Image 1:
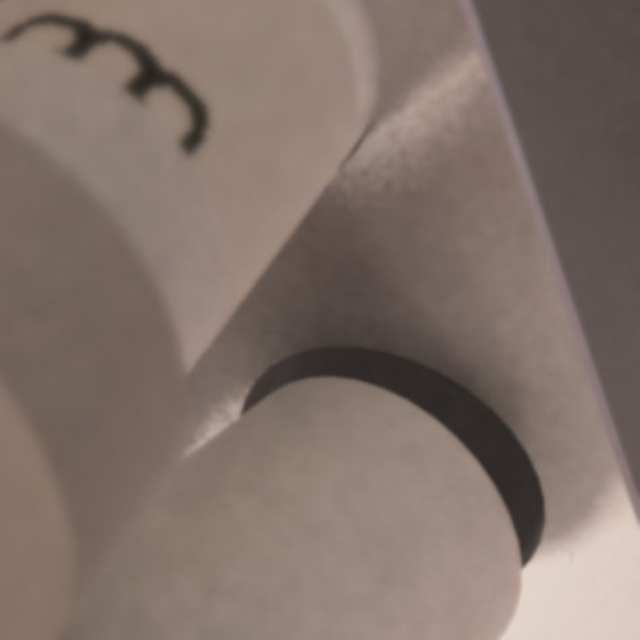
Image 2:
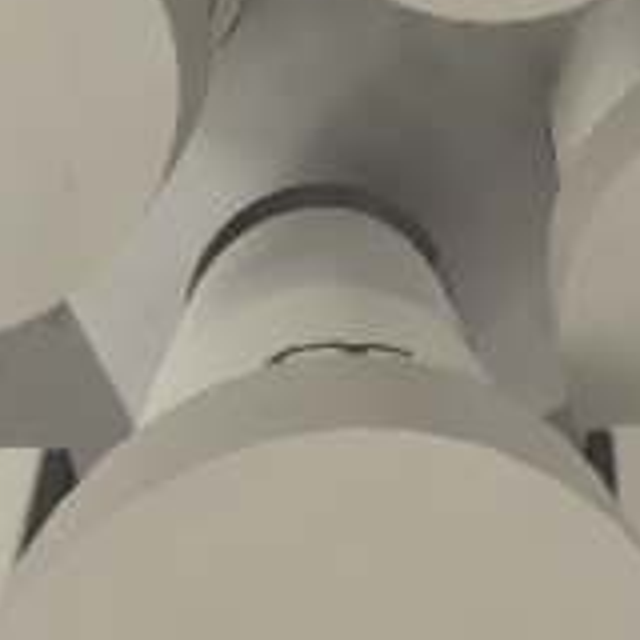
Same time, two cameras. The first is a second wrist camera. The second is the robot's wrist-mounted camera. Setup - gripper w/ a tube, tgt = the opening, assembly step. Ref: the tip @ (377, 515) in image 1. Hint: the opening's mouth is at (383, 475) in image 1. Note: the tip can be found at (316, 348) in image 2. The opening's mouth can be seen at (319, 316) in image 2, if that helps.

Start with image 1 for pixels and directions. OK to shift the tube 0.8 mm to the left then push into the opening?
Not yet. Swing the tube's rear end 13 degrees to the right and 4 degrees away from the viewer, pivoting on its tip. Then make that move, and guide it straight in.
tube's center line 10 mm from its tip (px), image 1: (299, 587)
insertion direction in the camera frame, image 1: [0.52, -0.47, 0.71]
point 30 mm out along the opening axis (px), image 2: (273, 518)
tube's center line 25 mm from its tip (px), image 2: (319, 431)
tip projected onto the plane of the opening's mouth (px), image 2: (320, 327)
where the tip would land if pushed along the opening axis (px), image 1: (395, 479)
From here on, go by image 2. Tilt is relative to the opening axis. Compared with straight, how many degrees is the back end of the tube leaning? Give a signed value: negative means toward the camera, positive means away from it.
-13°
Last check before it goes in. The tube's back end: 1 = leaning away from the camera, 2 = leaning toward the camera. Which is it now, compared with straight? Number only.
2
